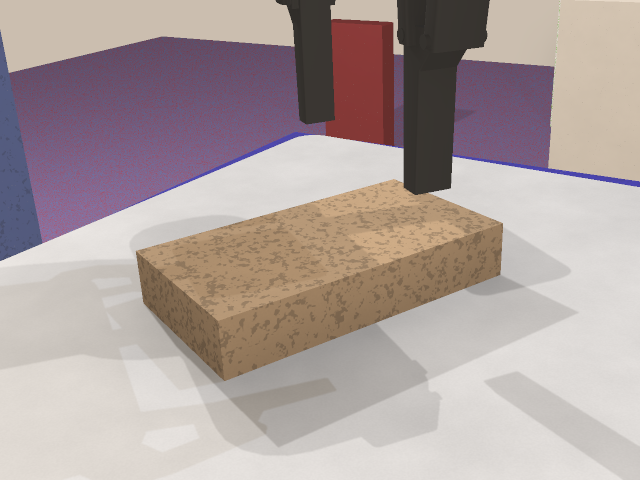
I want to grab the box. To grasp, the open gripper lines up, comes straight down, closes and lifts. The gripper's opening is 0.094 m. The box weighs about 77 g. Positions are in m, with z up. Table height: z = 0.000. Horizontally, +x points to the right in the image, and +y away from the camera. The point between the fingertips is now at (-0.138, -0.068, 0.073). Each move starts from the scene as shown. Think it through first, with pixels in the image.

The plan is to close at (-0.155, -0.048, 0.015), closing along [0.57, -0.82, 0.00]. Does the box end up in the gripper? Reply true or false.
Open fingertips: (272, 228) and (392, 295)
Their height above the table: 0.015 m
Way in: clear.
The fingers overlap it by 0.011 m from their tips.
Width at the pads: 0.079 m
Once gripped, the pads press on it head-on.
Weight: about 77 g
Center of mass: (323, 263), 0.002 m horizontally from the middle of where it's gripped
The pads can hold that.
Answer: true

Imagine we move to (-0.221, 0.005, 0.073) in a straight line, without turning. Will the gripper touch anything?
Path of the gripper's tip: (364, 149) to (187, 111)
Height above the table: 0.073 m to 0.073 m
Nothing is in the way.
Answer: No.

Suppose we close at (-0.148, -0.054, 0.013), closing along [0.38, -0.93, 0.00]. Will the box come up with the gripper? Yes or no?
Open fingertips: (305, 231) and (390, 312)
Their height above the table: 0.013 m
Way in: a finger hits the box at (290, 210).
Answer: No
